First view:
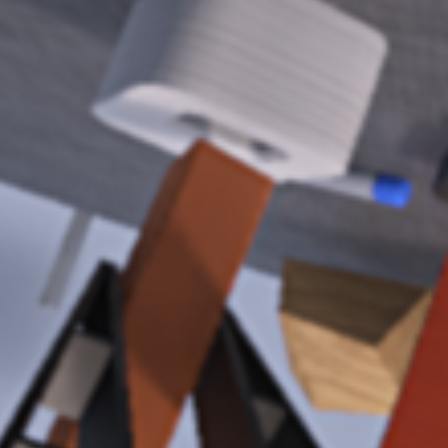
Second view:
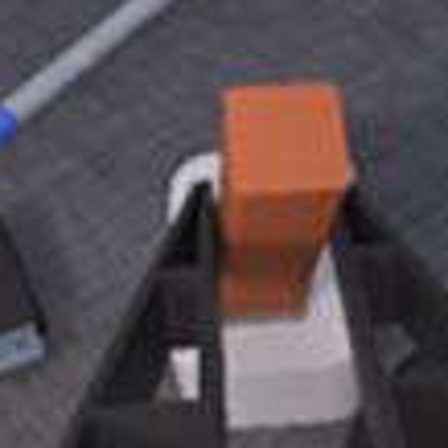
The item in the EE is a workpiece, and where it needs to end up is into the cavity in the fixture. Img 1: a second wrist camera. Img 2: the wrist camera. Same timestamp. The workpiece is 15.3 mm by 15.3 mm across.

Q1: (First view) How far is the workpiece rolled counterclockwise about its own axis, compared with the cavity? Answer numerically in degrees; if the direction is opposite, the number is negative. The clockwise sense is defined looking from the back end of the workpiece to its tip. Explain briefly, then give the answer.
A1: Across its tip, its midline runs from [182, 152] to [258, 195]
Matched to the cavity, that would run from [183, 151] to [256, 195]
So it's rolled about 3° counterclockwise
Final answer: 3
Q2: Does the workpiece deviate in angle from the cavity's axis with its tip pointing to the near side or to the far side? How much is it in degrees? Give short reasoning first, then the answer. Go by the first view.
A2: If it were straight, the workpiece would be seen about 81° from end-on
It's seen about 61° from end-on
Its back end leans 81 - 61 = 20° to the near side, so its tip points to the far side
Final answer: far side, 20 deg
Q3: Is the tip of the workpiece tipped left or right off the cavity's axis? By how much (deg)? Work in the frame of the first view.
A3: right, 2 deg
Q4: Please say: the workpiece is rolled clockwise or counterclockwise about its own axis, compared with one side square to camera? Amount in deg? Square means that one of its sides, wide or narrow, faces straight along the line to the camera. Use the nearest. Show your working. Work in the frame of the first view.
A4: Across its tip, its midline runs from [182, 152] to [258, 195]
Square to the camera, that would run from [179, 156] to [261, 191]
So it's rolled about 13° clockwise
Final answer: clockwise, 13 deg
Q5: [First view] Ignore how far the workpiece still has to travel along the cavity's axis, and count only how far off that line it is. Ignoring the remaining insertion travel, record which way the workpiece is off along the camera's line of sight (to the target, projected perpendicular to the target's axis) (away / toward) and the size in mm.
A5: Toward, 3.3 mm
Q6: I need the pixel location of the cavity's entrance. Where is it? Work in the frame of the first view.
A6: [225, 139]
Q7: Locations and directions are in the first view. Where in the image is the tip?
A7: [220, 173]
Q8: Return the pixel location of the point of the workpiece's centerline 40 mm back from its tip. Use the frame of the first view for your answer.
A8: [132, 381]
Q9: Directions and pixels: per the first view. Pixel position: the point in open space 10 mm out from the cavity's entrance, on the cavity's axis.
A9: [206, 191]
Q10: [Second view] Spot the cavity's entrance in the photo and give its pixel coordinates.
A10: [260, 279]
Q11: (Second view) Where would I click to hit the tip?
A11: [257, 274]
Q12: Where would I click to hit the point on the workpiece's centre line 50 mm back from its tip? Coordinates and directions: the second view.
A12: [280, 168]
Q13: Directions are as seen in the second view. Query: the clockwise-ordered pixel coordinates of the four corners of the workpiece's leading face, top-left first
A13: [212, 238], [294, 233], [302, 311], [219, 317]
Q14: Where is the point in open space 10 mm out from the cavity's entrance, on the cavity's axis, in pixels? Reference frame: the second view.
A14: [256, 248]
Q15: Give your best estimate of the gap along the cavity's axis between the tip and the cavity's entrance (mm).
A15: 6.7 mm
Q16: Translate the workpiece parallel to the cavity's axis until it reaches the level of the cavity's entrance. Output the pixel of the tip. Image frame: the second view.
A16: [260, 294]
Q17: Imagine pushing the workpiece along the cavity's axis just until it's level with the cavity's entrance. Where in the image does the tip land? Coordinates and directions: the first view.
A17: [233, 138]
